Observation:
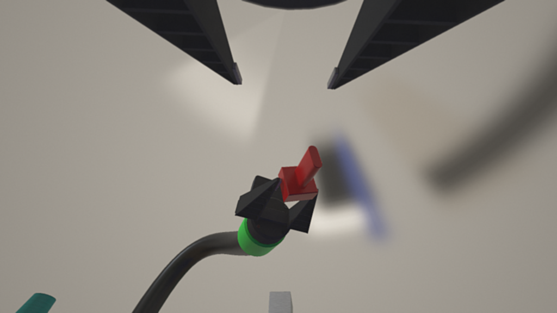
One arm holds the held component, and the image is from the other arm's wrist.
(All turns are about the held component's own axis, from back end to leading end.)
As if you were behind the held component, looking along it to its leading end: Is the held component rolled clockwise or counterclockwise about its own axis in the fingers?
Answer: clockwise

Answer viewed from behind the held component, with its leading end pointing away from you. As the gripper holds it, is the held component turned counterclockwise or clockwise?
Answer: clockwise

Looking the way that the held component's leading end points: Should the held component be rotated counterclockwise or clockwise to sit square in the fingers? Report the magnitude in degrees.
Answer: counterclockwise, 20 degrees

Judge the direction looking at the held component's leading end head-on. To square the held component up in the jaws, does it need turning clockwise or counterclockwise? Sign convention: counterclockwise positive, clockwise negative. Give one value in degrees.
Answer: -20
